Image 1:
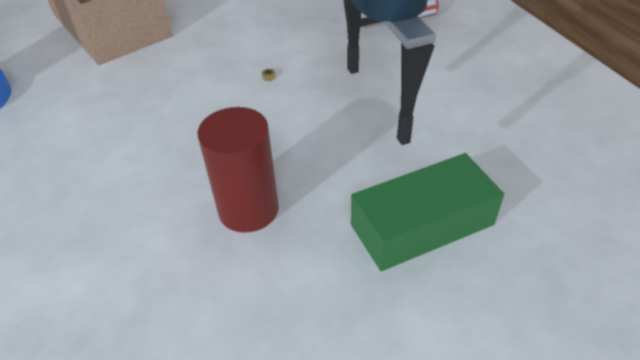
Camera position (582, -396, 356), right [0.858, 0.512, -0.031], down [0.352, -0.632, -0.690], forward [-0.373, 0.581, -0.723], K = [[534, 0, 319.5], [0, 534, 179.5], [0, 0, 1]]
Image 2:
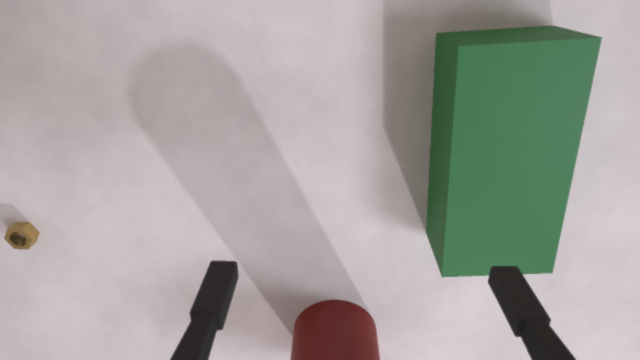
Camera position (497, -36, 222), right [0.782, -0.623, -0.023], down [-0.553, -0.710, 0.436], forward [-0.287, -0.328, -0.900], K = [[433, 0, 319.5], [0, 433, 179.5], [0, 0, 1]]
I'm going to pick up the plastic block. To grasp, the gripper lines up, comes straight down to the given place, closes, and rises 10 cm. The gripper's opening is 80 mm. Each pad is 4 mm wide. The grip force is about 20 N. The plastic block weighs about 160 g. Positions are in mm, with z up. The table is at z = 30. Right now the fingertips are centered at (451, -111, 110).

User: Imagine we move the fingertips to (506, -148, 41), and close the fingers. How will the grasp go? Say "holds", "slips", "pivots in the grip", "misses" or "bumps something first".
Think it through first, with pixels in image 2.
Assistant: Open fingertips: (409, 168) and (587, 170)
Their height above the table: 11 mm
Way in: clear.
The fingers overlap it by 25 mm from their tips.
Width at the pads: 48 mm
Once gripped, the pads press on it about 5° from head-on.
Weight: about 160 g
Center of mass: (495, 155), 9 mm horizontally from the middle of where it's gripped
The pads can hold that.
Answer: holds
